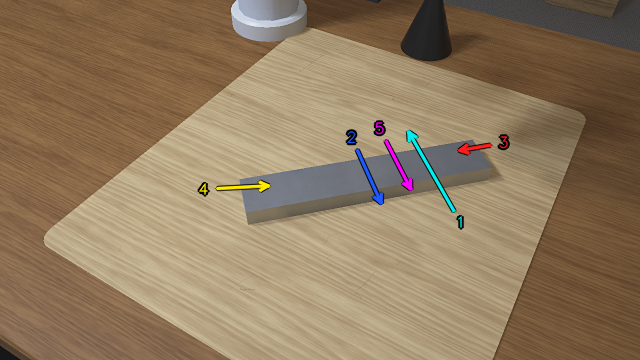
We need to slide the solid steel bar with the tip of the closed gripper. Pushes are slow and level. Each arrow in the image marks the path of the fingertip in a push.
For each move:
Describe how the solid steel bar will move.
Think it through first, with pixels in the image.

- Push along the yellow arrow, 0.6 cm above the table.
Center of mass: [366, 179]
Path: [217, 188] to [268, 185]
Looking along the push, its line passes 0.1 cm left of the center of mass.
That leaves almost no lever to turn it.
Answer: It slides along with almost no turn.
